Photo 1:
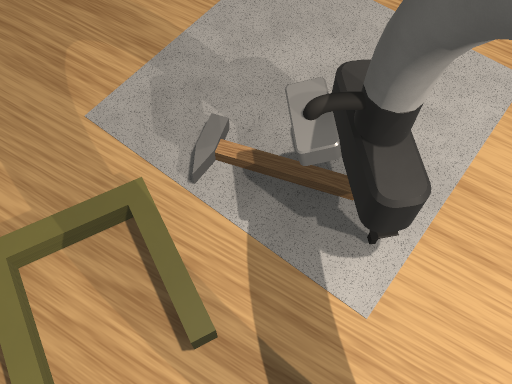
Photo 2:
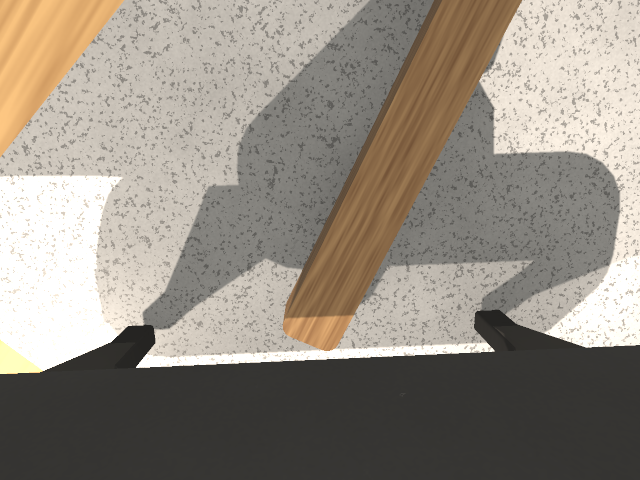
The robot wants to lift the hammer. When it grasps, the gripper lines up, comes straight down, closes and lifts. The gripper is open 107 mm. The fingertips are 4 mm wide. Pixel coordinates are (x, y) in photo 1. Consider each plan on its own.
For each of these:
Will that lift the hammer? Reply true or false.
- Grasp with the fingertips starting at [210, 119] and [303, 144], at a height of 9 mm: false
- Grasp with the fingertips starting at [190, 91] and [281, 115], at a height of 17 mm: false
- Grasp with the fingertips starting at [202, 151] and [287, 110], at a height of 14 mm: false
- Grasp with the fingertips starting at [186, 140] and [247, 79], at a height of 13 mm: false
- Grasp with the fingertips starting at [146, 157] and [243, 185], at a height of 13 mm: true
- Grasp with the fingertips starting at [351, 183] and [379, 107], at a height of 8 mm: false
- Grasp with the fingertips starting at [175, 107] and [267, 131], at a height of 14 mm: true
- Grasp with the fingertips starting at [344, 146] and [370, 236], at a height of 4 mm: false
